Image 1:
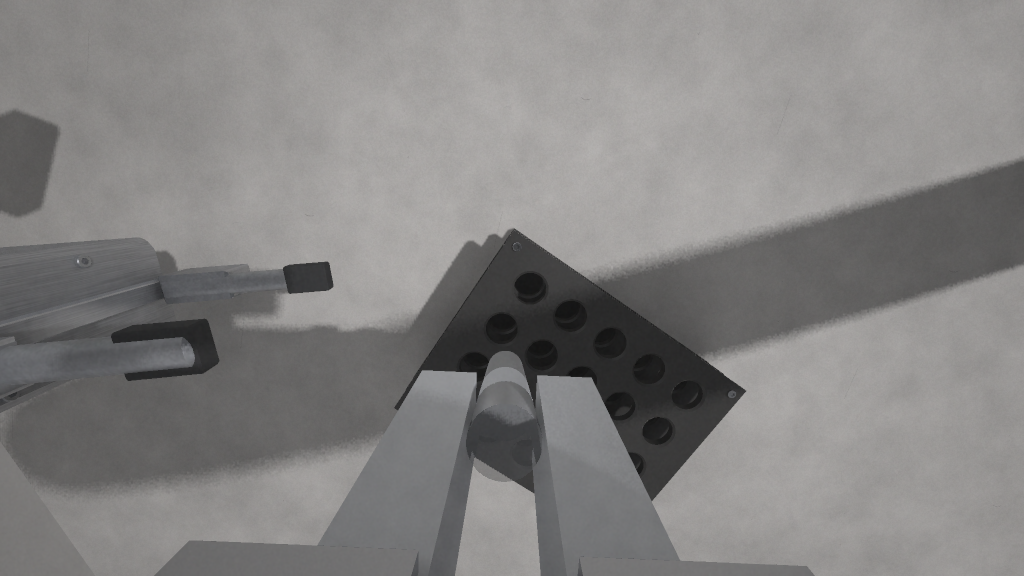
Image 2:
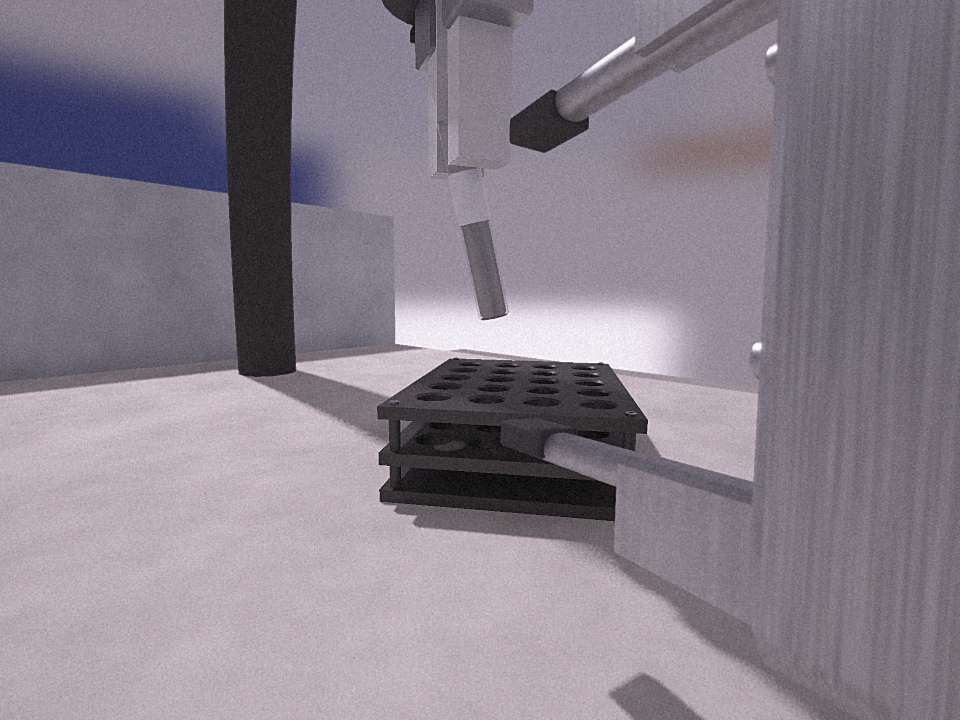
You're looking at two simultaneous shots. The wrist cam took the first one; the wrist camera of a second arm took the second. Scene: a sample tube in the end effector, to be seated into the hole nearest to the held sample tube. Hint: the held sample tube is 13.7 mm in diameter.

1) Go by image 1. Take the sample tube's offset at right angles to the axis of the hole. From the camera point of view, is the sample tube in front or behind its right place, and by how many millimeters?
Behind, 4.4 mm

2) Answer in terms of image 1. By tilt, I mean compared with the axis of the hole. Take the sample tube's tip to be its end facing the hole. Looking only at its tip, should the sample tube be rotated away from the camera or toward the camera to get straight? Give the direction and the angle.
Toward the camera, 13°

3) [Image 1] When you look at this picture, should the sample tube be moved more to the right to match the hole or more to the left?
left
